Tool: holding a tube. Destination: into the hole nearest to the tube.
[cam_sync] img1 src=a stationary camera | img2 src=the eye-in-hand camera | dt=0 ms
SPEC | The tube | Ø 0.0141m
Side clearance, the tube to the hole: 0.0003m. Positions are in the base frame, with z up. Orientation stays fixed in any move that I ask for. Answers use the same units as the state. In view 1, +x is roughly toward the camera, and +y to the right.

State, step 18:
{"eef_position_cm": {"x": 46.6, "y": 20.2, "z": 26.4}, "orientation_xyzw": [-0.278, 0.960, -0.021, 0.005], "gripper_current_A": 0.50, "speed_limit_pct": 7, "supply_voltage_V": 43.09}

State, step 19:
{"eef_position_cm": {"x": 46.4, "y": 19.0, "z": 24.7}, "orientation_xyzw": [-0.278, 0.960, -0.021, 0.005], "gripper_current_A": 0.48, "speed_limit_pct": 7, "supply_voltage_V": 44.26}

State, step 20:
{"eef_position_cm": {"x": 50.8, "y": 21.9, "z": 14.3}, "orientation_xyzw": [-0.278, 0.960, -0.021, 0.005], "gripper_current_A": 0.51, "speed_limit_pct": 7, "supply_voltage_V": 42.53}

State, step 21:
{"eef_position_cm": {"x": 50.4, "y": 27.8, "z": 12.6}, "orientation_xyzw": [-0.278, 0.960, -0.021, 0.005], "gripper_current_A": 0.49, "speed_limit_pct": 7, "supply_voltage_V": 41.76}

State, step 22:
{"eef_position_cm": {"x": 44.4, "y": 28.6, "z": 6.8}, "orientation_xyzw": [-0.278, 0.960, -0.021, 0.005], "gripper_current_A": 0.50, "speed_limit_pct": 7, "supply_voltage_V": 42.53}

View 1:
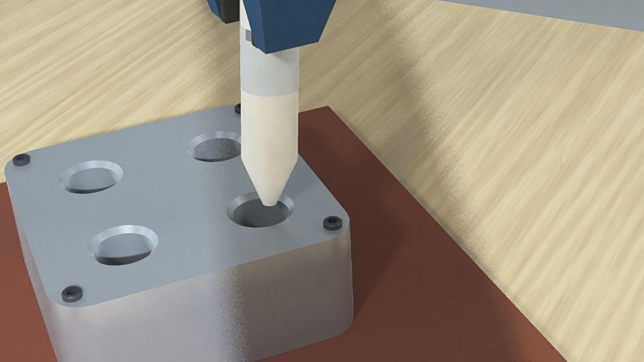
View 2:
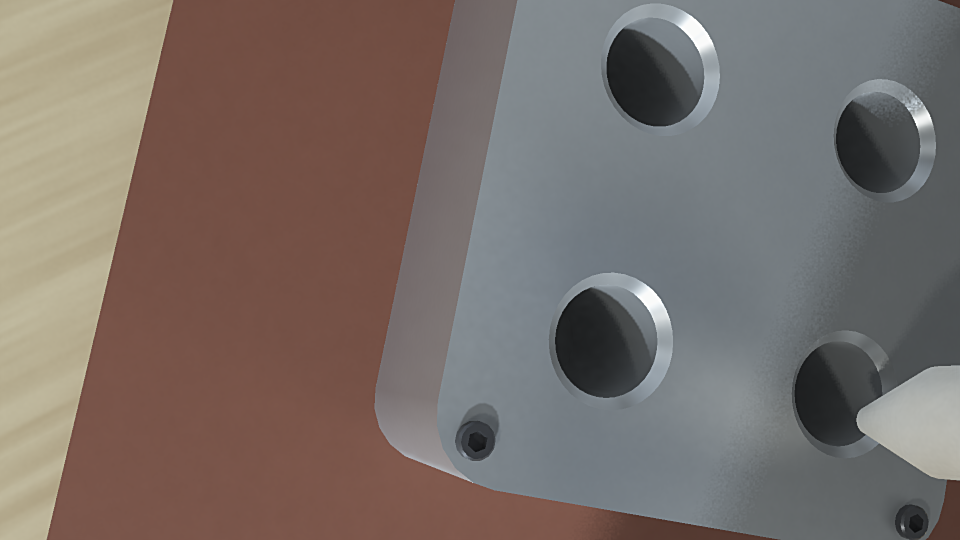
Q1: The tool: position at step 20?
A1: {"x": 50.8, "y": 21.9, "z": 14.3}
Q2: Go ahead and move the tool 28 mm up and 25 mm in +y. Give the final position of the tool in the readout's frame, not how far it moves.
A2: {"x": 44.4, "y": 31.1, "z": 9.6}
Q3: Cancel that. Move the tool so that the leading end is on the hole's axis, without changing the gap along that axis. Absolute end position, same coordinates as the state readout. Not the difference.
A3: {"x": 44.2, "y": 28.3, "z": 6.8}
